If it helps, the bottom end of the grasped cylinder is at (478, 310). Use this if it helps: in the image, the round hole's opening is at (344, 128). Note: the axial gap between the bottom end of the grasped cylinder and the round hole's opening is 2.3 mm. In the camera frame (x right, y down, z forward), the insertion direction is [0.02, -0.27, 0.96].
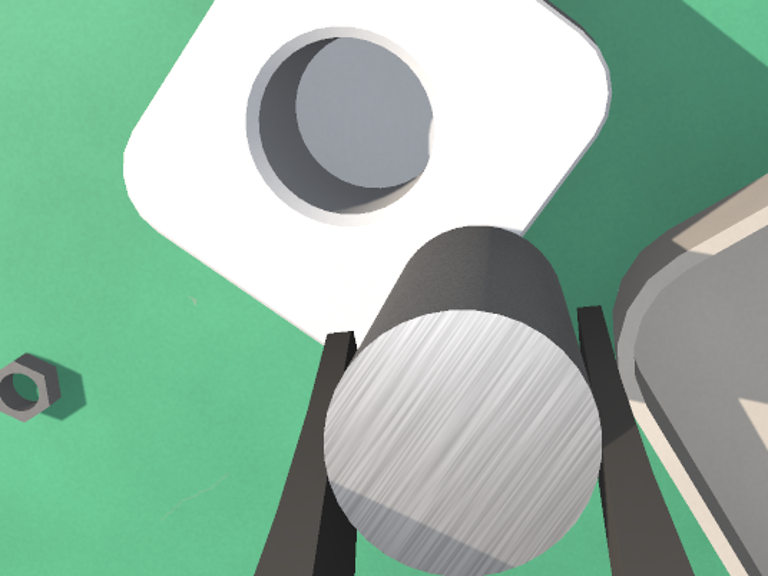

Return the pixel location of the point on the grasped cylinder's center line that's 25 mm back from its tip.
(474, 349)

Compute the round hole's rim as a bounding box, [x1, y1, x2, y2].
[256, 37, 433, 216]

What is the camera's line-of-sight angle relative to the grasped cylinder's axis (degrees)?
10.6

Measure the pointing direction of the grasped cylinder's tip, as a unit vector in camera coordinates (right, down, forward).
[-0.03, -0.19, 0.98]

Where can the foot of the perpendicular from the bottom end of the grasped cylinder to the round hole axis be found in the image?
(341, 130)

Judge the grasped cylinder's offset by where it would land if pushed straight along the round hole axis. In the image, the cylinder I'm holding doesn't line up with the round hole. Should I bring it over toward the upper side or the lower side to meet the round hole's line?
upper

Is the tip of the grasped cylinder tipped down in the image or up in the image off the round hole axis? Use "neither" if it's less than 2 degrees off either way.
down

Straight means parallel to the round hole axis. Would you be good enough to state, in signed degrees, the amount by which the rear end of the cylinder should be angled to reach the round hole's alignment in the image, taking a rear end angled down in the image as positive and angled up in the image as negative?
+4.8°
